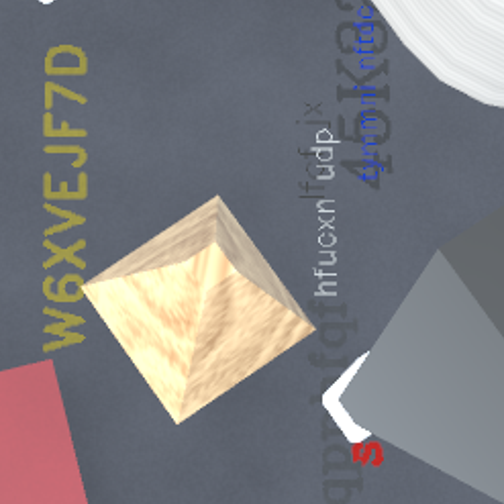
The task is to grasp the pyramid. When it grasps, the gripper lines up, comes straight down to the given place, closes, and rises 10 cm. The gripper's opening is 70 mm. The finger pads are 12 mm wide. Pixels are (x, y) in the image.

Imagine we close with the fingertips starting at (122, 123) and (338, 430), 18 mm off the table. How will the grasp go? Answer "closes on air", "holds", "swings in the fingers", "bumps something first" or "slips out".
holds
